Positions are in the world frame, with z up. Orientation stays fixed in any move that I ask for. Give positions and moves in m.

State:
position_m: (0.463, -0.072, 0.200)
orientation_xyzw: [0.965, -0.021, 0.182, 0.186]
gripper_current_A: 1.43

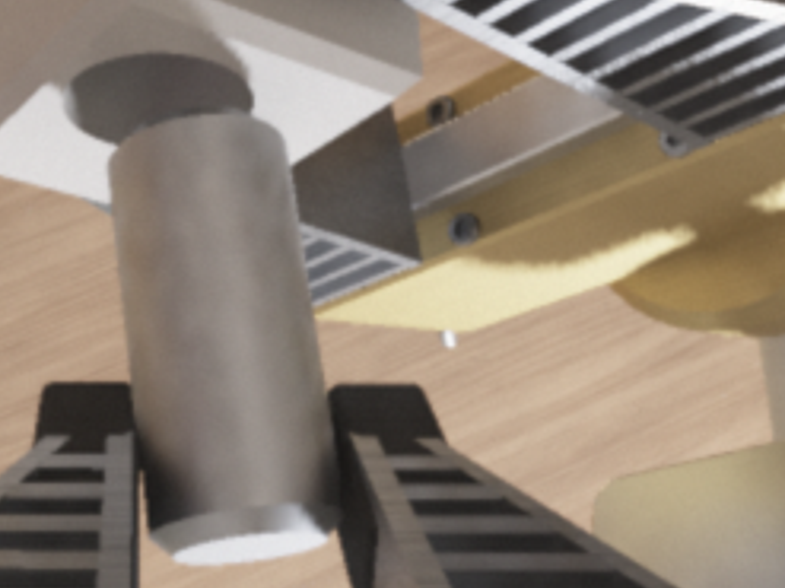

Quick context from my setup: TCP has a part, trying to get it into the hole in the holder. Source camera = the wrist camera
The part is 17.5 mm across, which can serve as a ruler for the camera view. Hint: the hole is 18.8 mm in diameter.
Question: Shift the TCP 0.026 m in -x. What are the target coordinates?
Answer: (0.437, -0.072, 0.200)

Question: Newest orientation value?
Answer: [0.965, -0.021, 0.182, 0.186]
